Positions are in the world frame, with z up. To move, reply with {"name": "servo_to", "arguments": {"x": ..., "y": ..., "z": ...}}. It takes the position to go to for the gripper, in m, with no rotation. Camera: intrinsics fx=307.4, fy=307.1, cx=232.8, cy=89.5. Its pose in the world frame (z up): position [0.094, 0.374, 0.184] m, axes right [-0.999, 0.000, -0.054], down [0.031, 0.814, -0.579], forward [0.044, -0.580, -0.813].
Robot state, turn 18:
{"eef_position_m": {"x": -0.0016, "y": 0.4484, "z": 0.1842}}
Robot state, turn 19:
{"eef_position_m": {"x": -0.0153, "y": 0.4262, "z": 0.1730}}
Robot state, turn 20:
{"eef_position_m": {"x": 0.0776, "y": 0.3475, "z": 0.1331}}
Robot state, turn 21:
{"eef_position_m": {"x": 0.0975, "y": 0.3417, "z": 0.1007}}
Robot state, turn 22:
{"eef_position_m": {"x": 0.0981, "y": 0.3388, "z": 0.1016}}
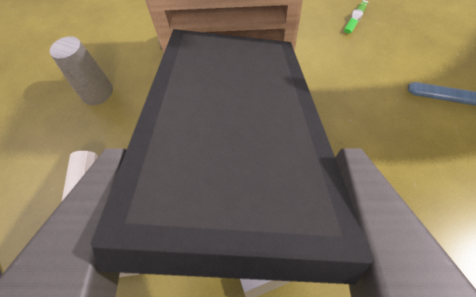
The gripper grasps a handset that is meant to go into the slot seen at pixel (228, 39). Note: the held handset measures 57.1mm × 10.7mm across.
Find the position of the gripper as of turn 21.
{"x": 0.0975, "y": 0.3417, "z": 0.1007}
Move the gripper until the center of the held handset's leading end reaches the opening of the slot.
{"name": "servo_to", "arguments": {"x": 0.1000, "y": 0.3297, "z": 0.0965}}
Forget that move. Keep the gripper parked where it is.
{"name": "servo_to", "arguments": {"x": 0.0981, "y": 0.3388, "z": 0.1016}}
